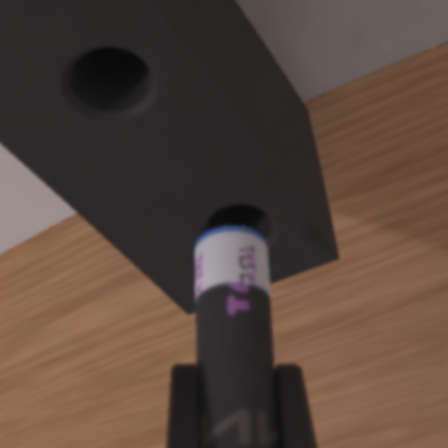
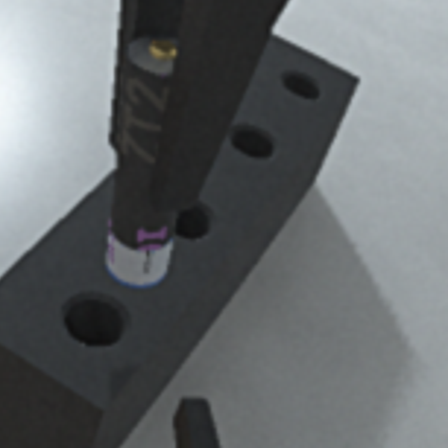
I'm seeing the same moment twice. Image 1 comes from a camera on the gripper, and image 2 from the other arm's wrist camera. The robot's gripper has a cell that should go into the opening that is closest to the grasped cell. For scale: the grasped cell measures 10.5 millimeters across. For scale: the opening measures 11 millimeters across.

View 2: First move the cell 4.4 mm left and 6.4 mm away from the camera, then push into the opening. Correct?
No. That move goes the wrong way. Swing the cell's back end 5° right and 2° away from the camera, pivoting on its tip. Move the cell 4.4 mm left and 6.4 mm towards the camera. Then push it straight in.
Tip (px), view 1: (231, 245)
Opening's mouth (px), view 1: (239, 232)
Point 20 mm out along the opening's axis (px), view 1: (248, 333)
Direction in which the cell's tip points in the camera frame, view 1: [0.02, -0.91, 0.41]
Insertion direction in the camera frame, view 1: [0.00, -0.87, 0.50]
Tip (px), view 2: (136, 266)
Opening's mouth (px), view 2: (95, 319)
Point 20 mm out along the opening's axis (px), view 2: (114, 243)
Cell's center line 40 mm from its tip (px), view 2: (160, 77)
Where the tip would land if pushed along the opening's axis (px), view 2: (126, 300)
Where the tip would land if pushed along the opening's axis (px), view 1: (227, 200)
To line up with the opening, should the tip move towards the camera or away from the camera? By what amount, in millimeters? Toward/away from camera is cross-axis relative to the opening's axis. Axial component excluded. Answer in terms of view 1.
Away, 7.7 mm
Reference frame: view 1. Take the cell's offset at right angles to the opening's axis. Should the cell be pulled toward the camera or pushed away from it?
pushed
